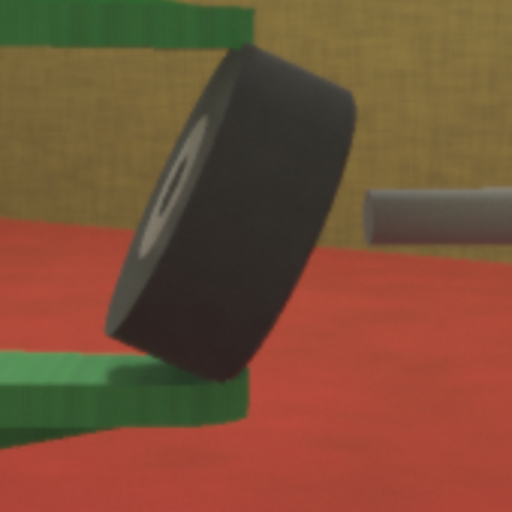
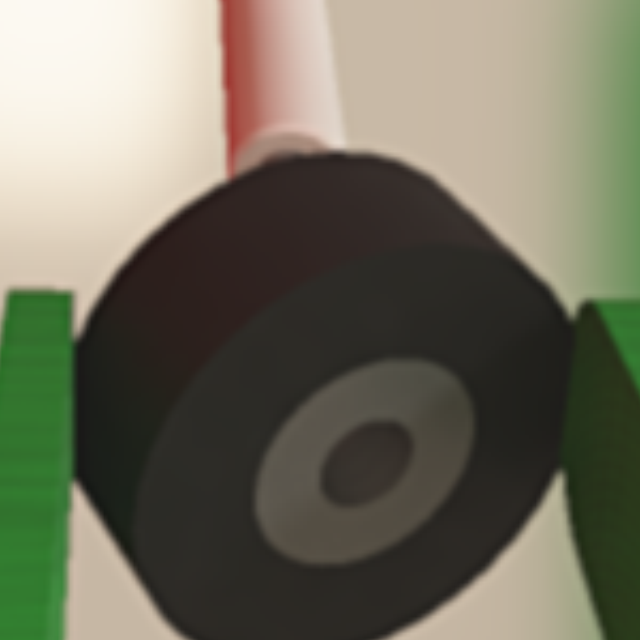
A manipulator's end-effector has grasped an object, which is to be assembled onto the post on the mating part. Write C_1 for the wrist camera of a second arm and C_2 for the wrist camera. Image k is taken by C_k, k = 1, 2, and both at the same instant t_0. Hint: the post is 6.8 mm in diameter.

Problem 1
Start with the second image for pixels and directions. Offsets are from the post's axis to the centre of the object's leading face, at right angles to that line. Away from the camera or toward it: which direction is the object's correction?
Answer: Away from the camera.
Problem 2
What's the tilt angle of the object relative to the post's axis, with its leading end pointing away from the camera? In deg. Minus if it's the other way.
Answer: -4.3
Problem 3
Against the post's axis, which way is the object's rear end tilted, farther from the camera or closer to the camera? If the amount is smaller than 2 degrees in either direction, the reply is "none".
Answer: Farther
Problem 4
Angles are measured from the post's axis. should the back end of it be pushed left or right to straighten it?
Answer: left
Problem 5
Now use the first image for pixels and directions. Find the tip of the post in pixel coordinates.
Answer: (368, 217)
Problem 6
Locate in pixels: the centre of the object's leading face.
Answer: (286, 237)
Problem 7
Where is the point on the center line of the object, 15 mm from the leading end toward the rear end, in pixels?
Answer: (173, 186)
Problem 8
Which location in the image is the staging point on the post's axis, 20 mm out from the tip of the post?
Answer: (202, 217)
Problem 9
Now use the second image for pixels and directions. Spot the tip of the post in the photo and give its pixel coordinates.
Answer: (300, 303)
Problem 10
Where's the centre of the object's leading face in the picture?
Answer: (276, 354)
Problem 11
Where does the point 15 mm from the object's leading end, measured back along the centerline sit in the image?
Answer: (366, 463)
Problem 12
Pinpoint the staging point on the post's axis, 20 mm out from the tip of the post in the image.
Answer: (314, 447)
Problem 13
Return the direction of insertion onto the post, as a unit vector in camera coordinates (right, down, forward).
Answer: [0.01, -0.47, 0.88]
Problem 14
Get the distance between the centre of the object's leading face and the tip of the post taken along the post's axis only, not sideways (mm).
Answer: 9.7 mm
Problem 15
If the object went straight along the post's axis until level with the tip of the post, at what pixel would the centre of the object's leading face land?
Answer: (271, 288)
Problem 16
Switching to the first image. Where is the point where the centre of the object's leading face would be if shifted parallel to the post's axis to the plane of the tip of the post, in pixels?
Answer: (365, 237)
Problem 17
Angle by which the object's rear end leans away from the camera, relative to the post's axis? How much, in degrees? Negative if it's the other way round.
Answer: -3.5
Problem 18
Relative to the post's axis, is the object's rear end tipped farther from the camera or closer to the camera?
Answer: Closer
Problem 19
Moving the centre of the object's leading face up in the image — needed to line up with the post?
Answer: Yes
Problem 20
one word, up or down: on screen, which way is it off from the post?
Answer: down
